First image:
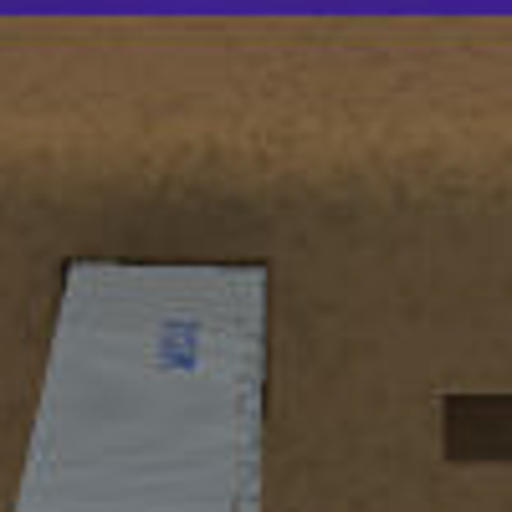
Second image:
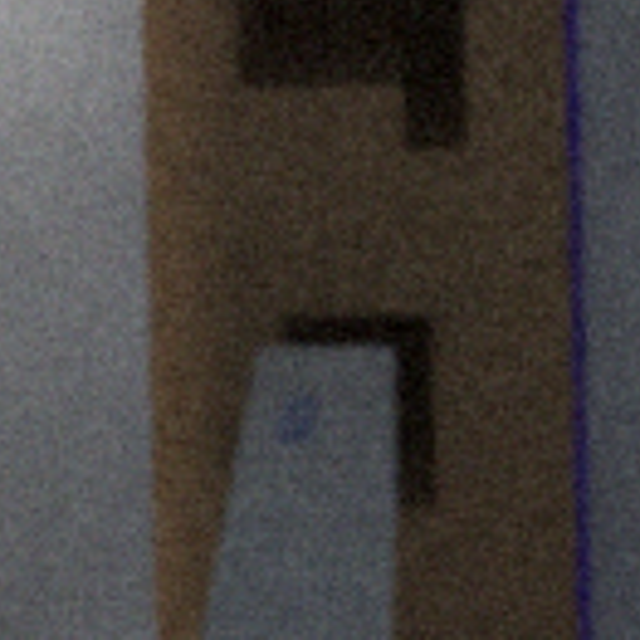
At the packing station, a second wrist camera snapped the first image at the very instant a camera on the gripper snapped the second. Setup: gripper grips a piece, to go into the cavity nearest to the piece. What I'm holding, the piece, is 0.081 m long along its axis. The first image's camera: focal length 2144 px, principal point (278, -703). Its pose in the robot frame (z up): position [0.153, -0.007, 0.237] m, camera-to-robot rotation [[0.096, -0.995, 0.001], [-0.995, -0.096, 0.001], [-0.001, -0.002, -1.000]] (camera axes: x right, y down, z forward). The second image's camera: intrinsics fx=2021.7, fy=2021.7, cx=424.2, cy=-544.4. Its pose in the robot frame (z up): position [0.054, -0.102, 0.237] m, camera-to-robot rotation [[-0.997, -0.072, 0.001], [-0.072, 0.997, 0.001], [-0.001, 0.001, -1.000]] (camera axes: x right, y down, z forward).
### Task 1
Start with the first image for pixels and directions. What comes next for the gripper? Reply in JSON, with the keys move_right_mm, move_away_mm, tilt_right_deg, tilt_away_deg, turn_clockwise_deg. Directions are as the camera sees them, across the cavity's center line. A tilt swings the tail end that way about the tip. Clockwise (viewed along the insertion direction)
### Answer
{"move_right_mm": -0.3, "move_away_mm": 3.1, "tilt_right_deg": 0, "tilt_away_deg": 0, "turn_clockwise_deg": -1}
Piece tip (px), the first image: (166, 337)
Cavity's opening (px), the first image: (162, 341)
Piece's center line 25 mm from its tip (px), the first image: (149, 486)
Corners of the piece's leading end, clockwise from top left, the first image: (71, 262), (265, 267), (261, 412), (68, 407)
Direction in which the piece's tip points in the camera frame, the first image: [0.00, 0.01, 1.00]
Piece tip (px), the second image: (326, 436)
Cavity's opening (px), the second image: (359, 415)
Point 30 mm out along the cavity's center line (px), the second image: (347, 583)
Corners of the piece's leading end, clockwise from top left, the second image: (258, 345), (394, 345), (394, 527), (258, 527)
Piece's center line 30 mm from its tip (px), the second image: (307, 614)
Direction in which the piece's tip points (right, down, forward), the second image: [0.01, 0.00, 1.00]
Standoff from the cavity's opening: 5.4 mm
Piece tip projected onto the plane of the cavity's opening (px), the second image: (329, 410)
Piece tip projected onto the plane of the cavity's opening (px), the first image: (169, 309)
